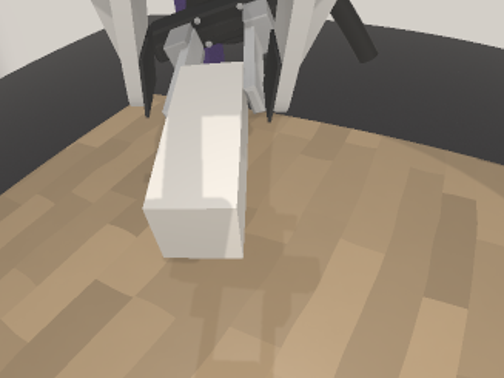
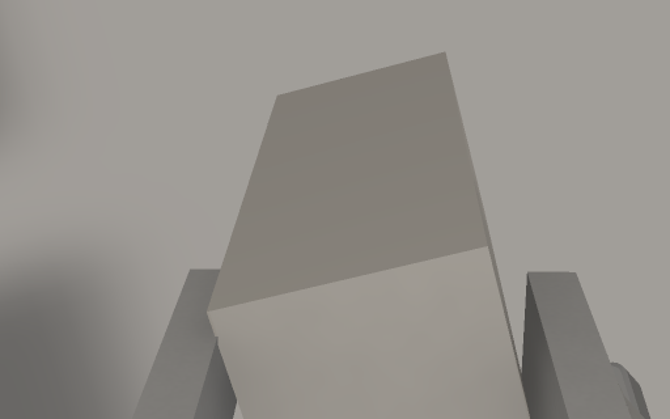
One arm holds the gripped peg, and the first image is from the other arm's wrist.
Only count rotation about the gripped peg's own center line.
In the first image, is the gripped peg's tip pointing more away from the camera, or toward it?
toward
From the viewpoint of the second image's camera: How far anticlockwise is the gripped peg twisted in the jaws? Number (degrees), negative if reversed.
15
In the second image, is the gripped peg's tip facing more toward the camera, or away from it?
away
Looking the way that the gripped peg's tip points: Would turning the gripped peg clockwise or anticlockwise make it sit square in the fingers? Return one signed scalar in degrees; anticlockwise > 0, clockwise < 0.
-15
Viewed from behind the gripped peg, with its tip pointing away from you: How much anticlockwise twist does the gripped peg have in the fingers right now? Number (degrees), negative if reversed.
15
